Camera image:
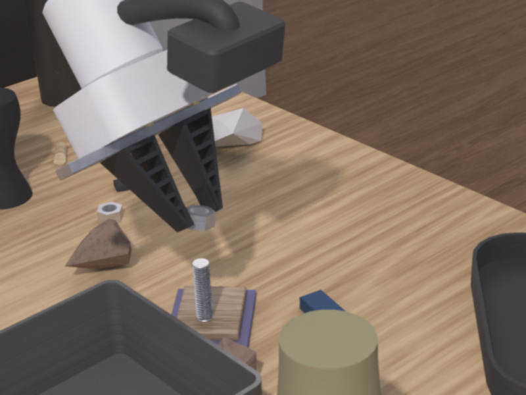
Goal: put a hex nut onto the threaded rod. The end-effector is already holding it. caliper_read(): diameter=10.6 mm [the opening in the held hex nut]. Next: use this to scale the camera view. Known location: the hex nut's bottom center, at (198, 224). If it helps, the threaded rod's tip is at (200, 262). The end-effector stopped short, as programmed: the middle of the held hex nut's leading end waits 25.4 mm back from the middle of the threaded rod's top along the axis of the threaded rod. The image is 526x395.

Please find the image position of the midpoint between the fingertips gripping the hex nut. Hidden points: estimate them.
(200, 220)
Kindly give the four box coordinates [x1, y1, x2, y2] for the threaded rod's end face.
[192, 258, 209, 267]
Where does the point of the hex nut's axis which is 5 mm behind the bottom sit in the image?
(199, 216)
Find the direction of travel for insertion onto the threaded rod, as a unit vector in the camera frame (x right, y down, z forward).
[0.04, 0.87, 0.49]
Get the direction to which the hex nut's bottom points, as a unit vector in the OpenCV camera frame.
[-0.09, 0.93, 0.35]
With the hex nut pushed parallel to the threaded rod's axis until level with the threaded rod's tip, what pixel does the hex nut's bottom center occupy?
(201, 263)
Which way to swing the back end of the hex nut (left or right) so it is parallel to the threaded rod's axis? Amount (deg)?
8° left
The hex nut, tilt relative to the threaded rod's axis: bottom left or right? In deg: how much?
8° left
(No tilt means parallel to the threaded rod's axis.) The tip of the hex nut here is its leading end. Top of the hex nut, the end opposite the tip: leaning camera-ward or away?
Away
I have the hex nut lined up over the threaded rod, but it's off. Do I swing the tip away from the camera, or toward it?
Away from the camera.
